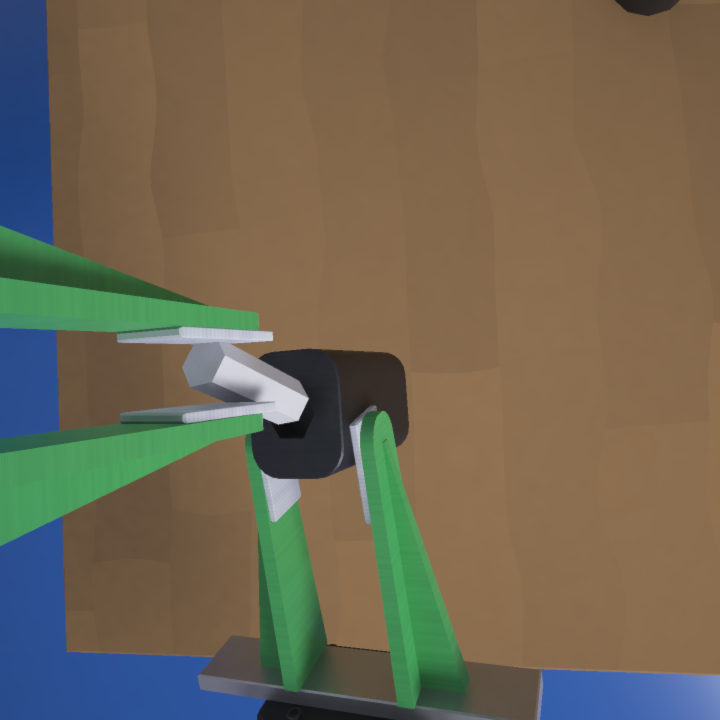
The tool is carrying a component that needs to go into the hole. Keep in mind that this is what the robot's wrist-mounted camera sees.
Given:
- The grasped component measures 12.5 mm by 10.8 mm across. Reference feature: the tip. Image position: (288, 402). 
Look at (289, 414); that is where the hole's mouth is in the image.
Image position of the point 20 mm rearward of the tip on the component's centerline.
(238, 378)
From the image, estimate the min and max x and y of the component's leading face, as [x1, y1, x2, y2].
[270, 381, 307, 423]
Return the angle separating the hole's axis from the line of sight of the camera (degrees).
29
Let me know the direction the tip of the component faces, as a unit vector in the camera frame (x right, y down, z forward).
[0.49, 0.34, 0.80]
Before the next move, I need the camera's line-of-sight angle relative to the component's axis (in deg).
41
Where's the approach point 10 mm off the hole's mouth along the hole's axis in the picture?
(270, 417)
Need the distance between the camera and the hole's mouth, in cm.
16.4 cm
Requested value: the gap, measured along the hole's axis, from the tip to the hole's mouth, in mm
5
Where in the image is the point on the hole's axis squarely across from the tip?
(279, 416)
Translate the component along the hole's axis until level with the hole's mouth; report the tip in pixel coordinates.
(298, 401)
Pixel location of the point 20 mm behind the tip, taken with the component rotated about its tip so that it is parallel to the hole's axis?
(247, 408)
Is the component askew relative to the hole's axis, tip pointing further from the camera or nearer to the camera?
Nearer
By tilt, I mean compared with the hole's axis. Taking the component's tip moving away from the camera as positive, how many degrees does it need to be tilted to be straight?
6°
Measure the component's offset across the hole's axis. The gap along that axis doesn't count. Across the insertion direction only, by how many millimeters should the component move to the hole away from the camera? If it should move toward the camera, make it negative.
+3 mm
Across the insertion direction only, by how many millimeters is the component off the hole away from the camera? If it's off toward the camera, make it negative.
-3 mm
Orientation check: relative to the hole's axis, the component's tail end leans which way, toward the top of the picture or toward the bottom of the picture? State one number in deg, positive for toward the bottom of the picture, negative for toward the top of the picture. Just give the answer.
-21
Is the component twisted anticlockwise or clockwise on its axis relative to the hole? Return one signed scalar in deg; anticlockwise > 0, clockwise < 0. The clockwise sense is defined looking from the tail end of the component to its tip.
7
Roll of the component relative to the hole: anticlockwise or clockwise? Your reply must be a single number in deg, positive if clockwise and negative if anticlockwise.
-7
